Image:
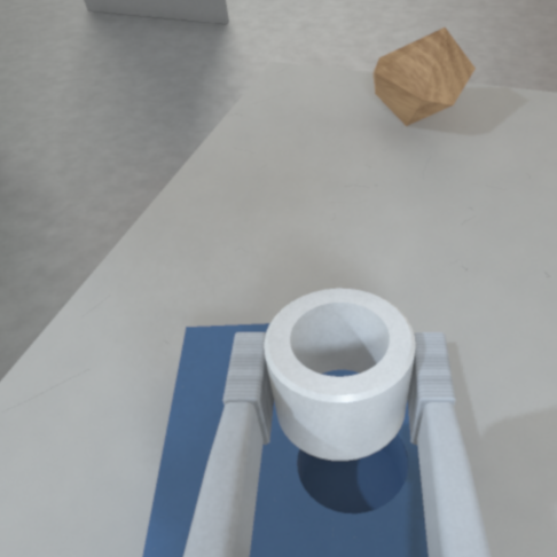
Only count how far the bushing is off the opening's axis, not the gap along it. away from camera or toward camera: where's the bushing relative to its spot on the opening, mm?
toward camera, 2.2 mm
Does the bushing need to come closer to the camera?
No.
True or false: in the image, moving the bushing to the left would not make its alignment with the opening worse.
False
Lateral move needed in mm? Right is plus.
3.4 mm
